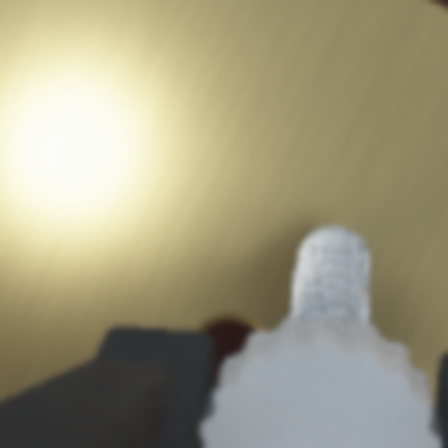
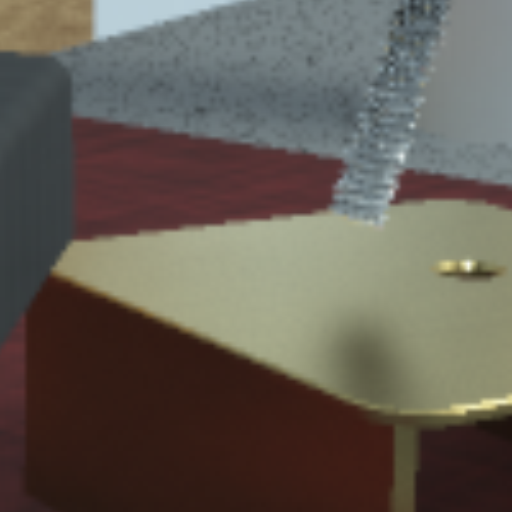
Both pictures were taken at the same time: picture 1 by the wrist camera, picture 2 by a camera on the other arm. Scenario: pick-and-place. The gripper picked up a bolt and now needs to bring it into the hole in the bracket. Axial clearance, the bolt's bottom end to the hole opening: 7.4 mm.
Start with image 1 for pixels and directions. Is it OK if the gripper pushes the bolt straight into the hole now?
Not yet. Swing the bolt's back end 11° right and 13° up in the image, pivoting on its leading end. Shift the bolt 10.8 mm left and 11.8 mm down in the image. Then push it straight in.
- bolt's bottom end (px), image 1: (334, 258)
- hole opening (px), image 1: (231, 355)
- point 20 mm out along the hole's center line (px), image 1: (251, 381)
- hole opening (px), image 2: (468, 269)
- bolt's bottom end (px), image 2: (355, 220)
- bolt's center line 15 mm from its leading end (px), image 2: (390, 110)
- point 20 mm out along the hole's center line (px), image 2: (474, 122)
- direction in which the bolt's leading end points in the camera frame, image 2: [-0.30, 0.95, 0.03]
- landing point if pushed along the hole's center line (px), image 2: (353, 275)
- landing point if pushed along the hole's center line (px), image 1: (323, 254)
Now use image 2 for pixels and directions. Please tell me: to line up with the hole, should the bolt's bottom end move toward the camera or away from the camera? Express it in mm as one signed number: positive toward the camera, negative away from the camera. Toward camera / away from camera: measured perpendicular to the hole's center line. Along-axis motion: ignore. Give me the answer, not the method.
-5.4
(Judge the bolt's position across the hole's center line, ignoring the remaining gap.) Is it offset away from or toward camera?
Toward
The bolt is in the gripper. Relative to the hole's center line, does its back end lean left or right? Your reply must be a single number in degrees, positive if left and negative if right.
-16
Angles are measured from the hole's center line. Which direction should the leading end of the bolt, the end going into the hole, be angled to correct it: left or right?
right
